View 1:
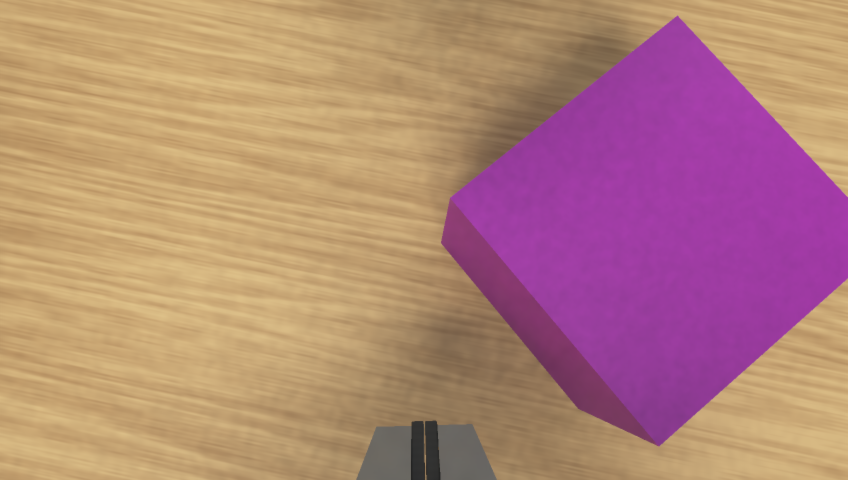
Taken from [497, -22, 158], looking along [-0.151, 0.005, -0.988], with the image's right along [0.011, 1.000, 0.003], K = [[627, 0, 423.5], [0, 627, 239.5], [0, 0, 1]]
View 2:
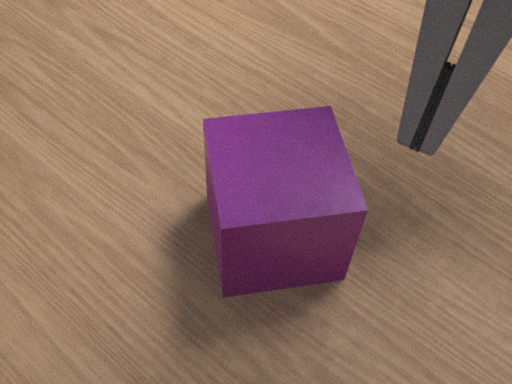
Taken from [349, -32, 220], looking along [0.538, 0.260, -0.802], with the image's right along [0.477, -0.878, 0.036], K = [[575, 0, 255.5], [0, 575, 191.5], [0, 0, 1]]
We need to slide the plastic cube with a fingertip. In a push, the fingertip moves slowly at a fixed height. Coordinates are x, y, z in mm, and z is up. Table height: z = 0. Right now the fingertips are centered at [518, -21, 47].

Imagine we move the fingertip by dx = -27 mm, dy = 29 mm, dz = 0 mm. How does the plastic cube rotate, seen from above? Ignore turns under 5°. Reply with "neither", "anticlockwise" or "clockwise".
neither
